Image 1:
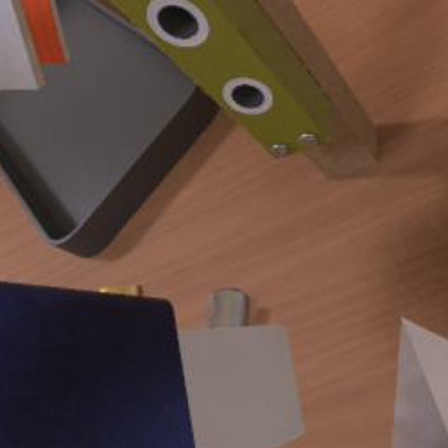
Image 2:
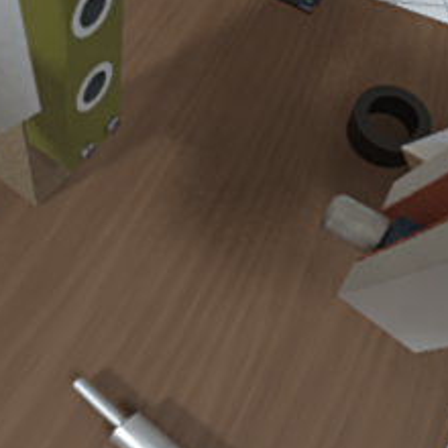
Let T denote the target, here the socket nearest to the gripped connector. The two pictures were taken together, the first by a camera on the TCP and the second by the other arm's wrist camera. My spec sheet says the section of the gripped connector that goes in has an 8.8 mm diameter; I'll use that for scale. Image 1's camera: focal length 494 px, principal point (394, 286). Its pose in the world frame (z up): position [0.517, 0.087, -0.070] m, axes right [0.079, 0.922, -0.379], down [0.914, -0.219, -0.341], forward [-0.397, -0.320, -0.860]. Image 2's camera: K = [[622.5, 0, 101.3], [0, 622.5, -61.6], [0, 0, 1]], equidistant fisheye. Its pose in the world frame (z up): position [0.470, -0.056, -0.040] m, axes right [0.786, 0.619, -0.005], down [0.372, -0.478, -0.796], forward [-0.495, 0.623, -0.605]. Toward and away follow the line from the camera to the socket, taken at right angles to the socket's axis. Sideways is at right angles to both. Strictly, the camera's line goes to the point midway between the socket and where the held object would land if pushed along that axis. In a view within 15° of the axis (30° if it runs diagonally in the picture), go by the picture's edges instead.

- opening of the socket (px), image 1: (248, 96)
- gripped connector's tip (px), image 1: (230, 292)
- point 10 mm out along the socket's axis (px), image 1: (246, 124)
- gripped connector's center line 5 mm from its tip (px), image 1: (228, 313)
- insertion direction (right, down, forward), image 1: [-0.08, -0.91, 0.40]
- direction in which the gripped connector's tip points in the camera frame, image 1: [-0.05, -0.92, 0.39]
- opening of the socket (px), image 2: (94, 87)
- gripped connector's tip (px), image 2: (327, 209)
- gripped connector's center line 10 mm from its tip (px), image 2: (368, 232)
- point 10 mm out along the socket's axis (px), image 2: (128, 107)
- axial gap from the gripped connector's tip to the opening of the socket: 61 mm
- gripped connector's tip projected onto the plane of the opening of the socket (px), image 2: (95, 79)
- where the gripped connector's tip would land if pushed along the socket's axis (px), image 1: (242, 89)

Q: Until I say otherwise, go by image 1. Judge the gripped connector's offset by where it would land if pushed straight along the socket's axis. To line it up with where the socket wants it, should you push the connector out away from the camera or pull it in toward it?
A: Push out

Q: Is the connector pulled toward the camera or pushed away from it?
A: pulled

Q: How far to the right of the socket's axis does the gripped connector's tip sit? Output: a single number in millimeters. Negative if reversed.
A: -2

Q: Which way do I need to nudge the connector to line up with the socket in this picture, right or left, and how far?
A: Right, 2 mm
